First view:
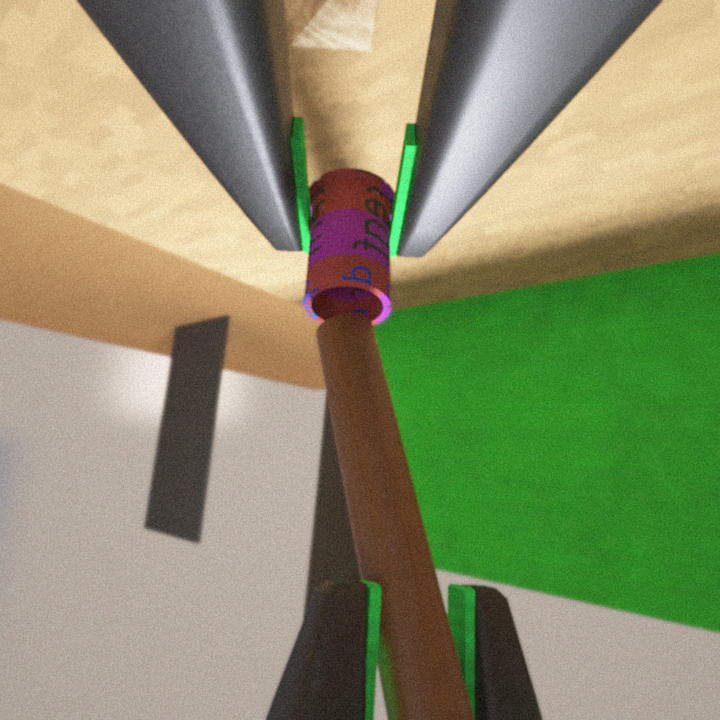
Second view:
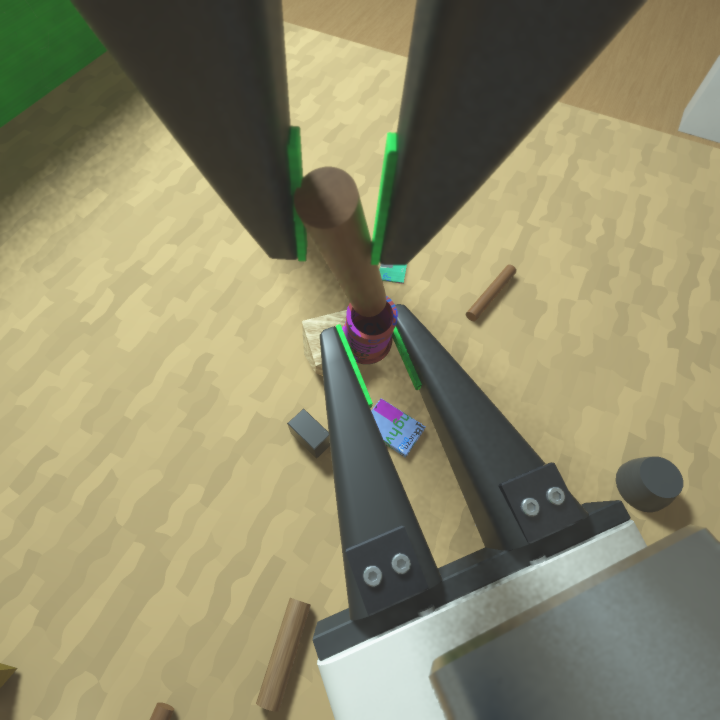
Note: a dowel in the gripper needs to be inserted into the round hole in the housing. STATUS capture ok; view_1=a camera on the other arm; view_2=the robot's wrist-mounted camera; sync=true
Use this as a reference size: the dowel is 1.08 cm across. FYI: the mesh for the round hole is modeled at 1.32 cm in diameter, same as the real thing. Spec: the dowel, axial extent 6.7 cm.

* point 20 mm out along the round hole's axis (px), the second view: [378, 289]
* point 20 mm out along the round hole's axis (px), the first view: [342, 411]
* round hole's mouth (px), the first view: [347, 307]
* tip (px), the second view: [368, 299]
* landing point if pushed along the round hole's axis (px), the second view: [368, 302]
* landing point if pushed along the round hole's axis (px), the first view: [344, 319]
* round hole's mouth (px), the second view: [372, 315]
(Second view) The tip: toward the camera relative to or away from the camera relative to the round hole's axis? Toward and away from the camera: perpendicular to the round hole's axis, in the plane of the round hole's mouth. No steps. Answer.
away
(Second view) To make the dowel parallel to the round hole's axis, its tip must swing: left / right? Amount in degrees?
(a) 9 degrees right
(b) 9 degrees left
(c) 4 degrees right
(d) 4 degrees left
b
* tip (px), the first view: [344, 330]
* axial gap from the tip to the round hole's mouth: 2.4 mm
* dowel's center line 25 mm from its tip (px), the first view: [372, 457]
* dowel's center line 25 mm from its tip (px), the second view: [358, 274]
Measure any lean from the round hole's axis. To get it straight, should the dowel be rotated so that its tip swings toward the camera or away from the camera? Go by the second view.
Toward the camera
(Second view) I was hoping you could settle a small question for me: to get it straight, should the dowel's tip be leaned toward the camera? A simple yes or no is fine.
Yes
